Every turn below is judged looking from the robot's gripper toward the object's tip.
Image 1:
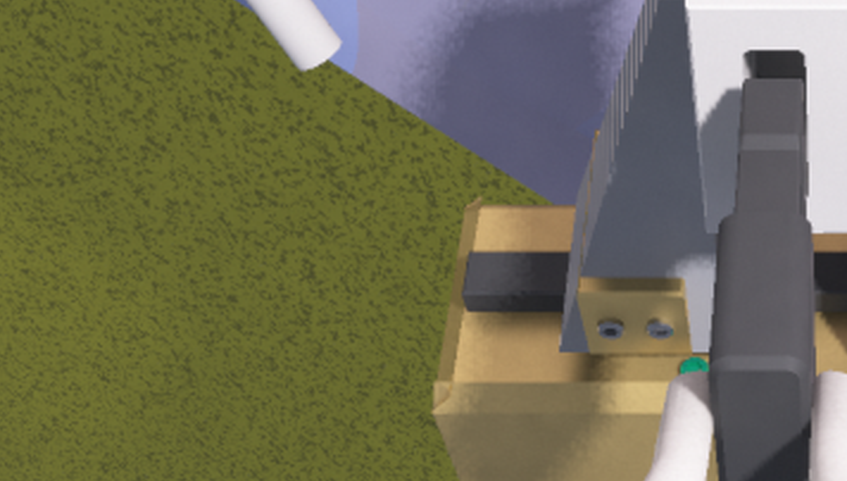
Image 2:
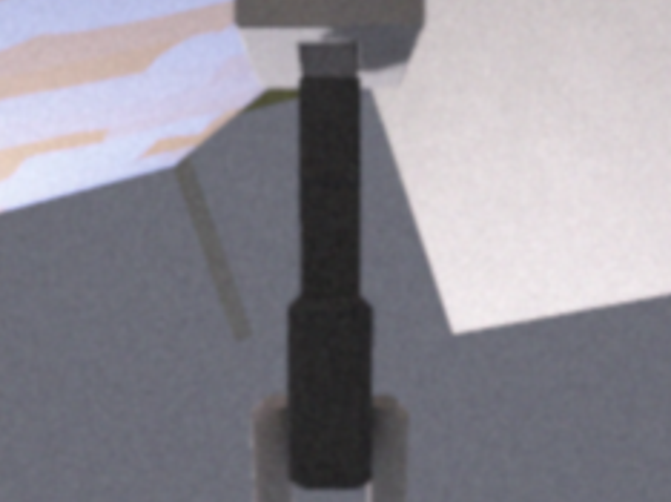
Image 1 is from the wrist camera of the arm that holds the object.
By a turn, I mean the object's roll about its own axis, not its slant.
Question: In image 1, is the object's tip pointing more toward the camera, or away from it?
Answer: away
